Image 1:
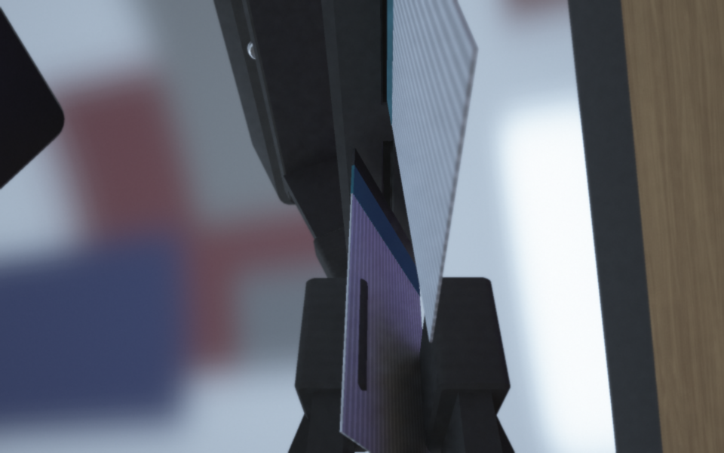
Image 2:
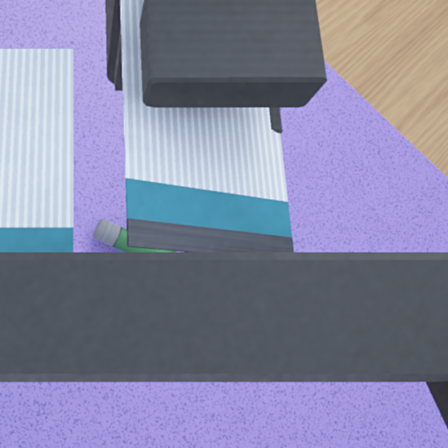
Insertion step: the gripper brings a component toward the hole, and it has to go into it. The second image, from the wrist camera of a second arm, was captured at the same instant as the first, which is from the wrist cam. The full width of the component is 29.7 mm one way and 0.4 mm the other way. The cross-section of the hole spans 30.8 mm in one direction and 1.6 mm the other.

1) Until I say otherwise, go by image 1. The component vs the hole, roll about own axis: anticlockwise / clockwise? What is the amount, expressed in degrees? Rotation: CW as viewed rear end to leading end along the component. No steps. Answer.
anticlockwise, 21.9°

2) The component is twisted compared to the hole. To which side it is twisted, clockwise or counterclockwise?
Counterclockwise

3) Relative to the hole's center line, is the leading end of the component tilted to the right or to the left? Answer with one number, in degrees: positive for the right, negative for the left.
4.8

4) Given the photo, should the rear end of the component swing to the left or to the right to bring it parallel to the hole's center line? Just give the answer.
right

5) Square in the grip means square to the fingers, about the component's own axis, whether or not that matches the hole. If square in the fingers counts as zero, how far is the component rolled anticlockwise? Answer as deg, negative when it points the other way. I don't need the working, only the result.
21.9

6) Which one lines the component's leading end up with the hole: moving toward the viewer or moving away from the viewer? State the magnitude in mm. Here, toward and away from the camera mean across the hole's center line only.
away, 2.0 mm

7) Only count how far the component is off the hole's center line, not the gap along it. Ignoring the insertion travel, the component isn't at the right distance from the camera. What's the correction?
Move it farther from the camera.
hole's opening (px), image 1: (387, 207)
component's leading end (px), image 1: (388, 207)
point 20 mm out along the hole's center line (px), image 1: (400, 301)
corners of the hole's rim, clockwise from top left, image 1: (383, 142), (393, 141), (391, 257), (383, 258)
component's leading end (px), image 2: (216, 254)
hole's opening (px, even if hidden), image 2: (231, 266)
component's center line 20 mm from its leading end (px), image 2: (207, 131)
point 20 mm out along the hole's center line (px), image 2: (218, 146)
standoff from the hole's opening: 1.8 mm
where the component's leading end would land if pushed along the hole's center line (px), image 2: (217, 266)
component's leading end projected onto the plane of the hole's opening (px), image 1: (387, 200)

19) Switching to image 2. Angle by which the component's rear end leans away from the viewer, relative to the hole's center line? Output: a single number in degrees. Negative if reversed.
-4.7

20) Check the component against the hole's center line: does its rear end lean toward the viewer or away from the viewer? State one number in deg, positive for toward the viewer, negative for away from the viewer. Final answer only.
4.7
